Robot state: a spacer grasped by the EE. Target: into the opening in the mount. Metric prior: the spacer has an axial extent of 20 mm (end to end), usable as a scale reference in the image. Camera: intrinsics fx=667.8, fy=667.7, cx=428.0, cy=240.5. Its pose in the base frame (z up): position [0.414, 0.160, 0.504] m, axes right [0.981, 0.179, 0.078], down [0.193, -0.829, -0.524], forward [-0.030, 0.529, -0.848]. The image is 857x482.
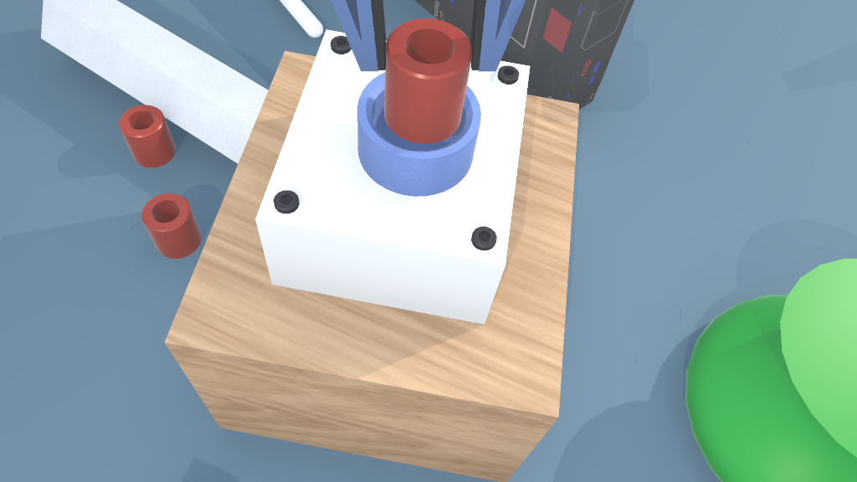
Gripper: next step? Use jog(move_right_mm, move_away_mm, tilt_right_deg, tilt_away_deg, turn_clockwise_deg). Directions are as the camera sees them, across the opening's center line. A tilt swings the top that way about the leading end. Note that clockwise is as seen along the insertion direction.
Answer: jog(-0.8, 1.2, 0, 0, 0)
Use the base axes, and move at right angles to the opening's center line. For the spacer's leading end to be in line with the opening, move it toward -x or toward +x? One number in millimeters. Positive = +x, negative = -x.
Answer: -1
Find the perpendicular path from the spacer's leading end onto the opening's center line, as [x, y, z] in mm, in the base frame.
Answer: [-0.9, 1.1, 0.0]
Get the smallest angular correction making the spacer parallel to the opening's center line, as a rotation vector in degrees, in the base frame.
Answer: [0, 0, 0]
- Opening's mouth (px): [419, 110]
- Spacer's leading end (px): [422, 113]
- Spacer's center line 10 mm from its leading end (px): [426, 81]
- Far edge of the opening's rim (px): [423, 76]
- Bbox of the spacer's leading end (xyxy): [384, 85, 461, 143]
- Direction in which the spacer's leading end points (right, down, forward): [-0.08, 0.52, 0.85]
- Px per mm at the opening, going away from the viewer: 3.3
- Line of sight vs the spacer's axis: 43 deg
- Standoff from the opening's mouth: 0 mm
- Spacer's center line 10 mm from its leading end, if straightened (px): [426, 81]
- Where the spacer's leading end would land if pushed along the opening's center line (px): [422, 114]
